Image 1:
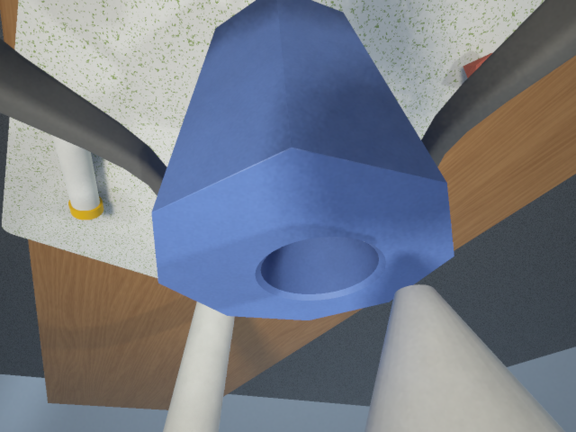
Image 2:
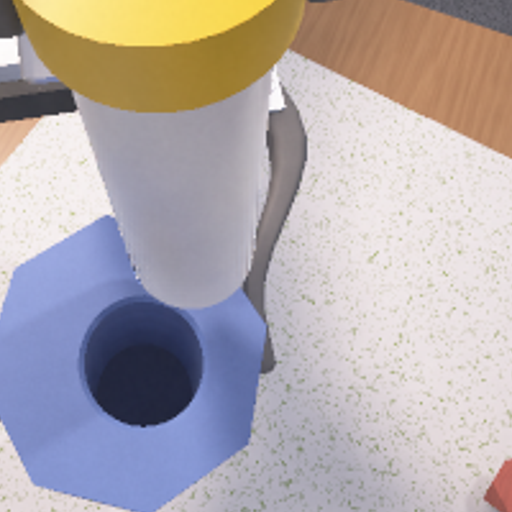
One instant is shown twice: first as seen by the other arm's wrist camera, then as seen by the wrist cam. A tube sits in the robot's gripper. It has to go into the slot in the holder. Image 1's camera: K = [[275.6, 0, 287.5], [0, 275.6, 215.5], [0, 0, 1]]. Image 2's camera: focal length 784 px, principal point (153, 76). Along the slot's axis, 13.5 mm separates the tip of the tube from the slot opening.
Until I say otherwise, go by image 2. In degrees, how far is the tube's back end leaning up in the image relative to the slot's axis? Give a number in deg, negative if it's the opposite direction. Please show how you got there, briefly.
Tip at (194, 277)
50 mm back along its center line: (186, 205)
If it were straight, that would be at (207, 209)
The difference has a component of 3.8 px up in the image
At about 4.86 px/mm, that's 3.8 / 4.86 = 0.8 mm
Its back end leans asin(0.8 / 50) = 1° that way, so its tip points down in the image
Answer: 1
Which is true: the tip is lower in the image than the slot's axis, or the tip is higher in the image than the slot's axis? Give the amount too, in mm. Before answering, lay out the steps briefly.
Tip at (194, 277), slot at (143, 361)
Gap along the axis ≈ 13.5 mm
Pushed straight in, it lands at (192, 290)
Its miss has a component of 70.1 px up in the image
Scale that way ≈ 3.93 px/mm
Offset = 70.1 / 3.93 = 17.8 mm
Answer: higher, 17.8 mm
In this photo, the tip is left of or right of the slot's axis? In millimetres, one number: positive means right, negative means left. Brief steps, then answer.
Tip at (194, 277), slot at (143, 361)
Gap along the axis ≈ 13.5 mm
Pushed straight in, it lands at (192, 290)
Its miss has a component of 48.8 px right
Scale that way ≈ 3.83 px/mm
Offset = 48.8 / 3.83 = 12.7 mm
Answer: 12.7
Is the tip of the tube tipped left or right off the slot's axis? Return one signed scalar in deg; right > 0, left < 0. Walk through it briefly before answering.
Tip at (194, 277)
50 mm back along its center line: (186, 205)
If it were straight, that would be at (207, 209)
The difference has a component of 21.2 px left
At about 5.09 px/mm, that's 21.2 / 5.09 = 4.2 mm
Its back end leans asin(4.2 / 50) = 5° that way, so its tip points right
Answer: 5
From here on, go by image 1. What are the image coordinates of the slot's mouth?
(320, 274)
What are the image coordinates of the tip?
(414, 293)
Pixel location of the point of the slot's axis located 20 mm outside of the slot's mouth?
(331, 359)
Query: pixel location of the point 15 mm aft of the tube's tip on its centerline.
(441, 389)
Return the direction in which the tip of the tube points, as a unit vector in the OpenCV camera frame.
[0.03, -0.75, 0.66]
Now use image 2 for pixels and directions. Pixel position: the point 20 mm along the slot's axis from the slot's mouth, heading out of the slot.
(143, 346)
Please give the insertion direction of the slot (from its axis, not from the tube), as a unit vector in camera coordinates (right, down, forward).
[-0.01, 0.49, 0.87]
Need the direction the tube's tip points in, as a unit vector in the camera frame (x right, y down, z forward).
[0.08, 0.50, 0.86]
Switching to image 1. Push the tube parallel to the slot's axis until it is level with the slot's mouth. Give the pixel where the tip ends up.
(392, 233)
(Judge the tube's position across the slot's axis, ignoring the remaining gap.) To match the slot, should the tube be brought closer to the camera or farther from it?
Farther
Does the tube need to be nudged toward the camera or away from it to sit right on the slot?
Away from it
